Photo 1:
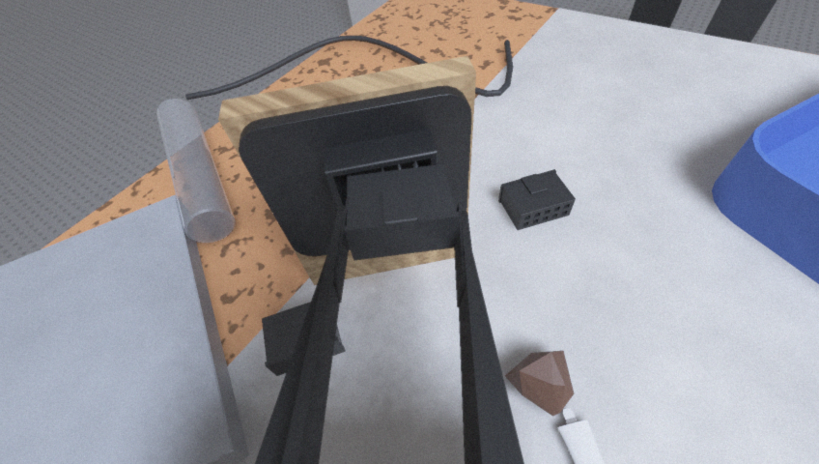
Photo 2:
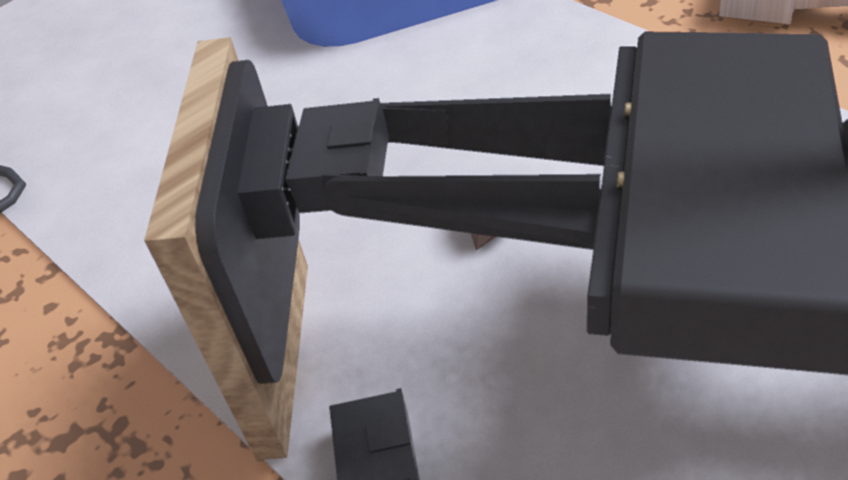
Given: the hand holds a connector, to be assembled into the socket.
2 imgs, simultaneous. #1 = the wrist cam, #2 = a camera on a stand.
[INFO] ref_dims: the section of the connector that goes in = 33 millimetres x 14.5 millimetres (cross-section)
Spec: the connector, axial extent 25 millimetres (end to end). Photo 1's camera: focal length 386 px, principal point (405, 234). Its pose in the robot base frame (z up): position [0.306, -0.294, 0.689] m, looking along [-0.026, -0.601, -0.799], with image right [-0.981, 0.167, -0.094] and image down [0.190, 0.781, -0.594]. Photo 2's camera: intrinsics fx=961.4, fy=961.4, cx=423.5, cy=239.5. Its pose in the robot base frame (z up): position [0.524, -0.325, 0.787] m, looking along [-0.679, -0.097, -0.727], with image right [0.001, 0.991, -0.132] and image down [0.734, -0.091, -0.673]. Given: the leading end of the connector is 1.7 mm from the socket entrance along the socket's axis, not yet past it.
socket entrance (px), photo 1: (385, 183)
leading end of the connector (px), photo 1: (397, 185)
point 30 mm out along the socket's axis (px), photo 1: (398, 251)
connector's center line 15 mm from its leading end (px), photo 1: (401, 216)
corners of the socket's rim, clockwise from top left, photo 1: (333, 176), (430, 158), (432, 189), (343, 206)
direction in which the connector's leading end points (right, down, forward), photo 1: [-0.09, -0.76, 0.65]
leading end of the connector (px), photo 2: (300, 159)
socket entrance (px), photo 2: (293, 168)
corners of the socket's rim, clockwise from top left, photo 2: (293, 114), (303, 149), (294, 224), (282, 188)
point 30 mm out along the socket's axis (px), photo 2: (389, 158)
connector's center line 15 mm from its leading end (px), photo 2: (347, 155)
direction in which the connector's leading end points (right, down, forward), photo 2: [-0.98, 0.08, 0.19]
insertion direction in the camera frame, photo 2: [-0.99, 0.09, 0.10]
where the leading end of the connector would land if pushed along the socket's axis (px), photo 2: (295, 160)
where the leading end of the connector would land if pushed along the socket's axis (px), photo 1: (396, 182)

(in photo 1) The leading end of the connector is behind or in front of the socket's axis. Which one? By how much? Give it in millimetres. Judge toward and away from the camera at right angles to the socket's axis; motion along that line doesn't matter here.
0.6 mm behind

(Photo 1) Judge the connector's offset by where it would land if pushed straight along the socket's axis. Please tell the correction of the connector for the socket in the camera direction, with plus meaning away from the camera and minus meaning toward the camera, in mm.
-0.6 mm

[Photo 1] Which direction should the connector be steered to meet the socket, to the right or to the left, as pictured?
It should be steered to the left.

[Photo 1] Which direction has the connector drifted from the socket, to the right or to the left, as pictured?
It has drifted to the right.

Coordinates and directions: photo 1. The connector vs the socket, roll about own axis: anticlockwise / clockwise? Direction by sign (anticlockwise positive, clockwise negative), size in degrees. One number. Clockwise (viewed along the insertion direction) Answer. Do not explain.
-1

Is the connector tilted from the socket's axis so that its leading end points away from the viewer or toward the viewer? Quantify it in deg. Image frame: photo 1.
3° away

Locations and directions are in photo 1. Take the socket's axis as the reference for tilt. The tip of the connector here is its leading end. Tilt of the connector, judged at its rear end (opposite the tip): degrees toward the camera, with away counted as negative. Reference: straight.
3°

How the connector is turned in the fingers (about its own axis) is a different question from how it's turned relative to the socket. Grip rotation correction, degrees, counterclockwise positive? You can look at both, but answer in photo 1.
-6°

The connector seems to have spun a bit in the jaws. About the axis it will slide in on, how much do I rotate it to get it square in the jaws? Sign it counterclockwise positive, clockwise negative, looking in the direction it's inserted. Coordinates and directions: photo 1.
-6°

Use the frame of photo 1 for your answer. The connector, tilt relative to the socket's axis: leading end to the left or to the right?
right

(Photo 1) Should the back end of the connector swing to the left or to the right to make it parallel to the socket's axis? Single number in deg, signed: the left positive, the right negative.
-4
